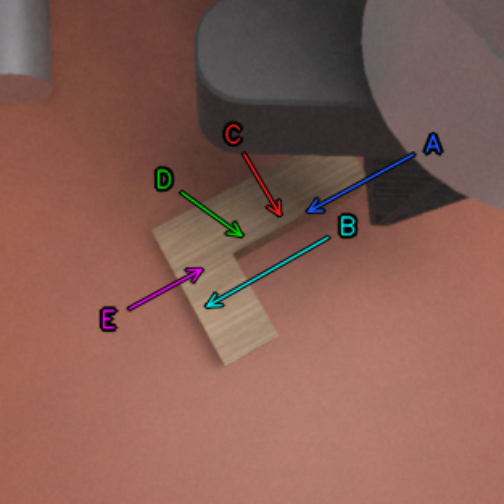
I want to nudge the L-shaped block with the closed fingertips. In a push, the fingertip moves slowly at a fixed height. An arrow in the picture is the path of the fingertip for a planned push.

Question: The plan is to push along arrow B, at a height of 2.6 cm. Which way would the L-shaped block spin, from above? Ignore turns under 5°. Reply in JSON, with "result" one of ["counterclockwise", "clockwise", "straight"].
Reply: {"result": "clockwise"}
